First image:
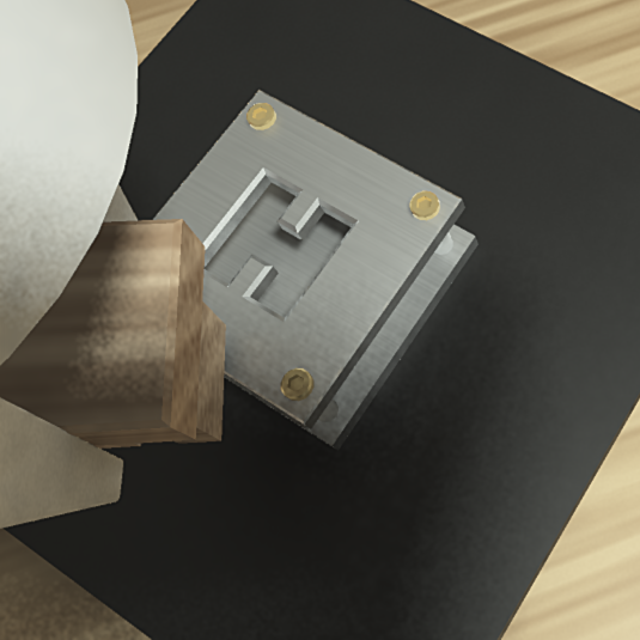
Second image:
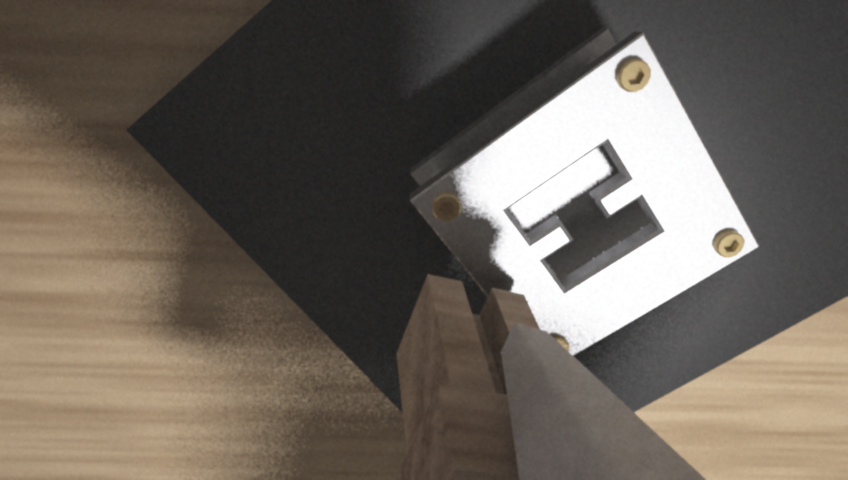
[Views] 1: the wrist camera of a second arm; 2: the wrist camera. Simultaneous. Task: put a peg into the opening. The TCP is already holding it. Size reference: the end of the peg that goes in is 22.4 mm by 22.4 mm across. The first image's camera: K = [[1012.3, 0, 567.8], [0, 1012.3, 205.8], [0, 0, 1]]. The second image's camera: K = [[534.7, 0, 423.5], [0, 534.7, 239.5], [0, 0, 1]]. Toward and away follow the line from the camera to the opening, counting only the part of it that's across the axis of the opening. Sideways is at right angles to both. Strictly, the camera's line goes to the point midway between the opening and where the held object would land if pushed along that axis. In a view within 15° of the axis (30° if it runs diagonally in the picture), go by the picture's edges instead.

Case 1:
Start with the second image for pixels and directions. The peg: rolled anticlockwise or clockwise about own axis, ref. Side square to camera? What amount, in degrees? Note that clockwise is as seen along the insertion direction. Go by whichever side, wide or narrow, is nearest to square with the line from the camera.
Clockwise, 32°

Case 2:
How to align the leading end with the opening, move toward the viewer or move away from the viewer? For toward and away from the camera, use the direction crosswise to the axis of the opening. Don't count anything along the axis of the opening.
Toward

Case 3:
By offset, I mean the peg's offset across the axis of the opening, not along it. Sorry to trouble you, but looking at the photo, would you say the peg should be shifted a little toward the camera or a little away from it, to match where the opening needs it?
toward

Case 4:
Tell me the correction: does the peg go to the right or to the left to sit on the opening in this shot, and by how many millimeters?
To the right, 33.6 millimeters

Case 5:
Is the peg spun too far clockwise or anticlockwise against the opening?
anticlockwise

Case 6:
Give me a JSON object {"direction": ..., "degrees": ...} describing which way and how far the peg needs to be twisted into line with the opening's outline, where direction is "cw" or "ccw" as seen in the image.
{"direction": "cw", "degrees": 35}

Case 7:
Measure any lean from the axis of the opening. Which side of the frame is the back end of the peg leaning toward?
Right

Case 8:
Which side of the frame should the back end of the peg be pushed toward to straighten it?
Left

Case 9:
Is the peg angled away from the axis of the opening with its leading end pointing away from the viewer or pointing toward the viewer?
Toward
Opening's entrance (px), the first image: [273, 241]
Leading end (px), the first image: [163, 385]
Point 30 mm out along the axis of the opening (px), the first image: [220, 177]
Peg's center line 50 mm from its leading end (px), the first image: [65, 324]
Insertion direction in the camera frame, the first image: [0.06, 0.42, 0.90]
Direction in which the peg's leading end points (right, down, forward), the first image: [-0.09, 0.34, 0.94]
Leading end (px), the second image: [459, 324]
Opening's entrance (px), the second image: [584, 220]
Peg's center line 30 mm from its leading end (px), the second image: [488, 435]
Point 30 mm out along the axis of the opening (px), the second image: [638, 287]
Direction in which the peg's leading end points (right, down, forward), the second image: [-0.12, -0.51, 0.85]
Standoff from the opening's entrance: 4.4 mm
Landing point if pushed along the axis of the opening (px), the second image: [457, 314]
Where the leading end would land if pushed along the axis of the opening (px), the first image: [172, 390]

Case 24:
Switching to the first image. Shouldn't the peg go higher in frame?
Yes

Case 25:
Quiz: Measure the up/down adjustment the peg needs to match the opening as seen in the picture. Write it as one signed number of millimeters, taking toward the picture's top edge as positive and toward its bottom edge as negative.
+31.3 mm
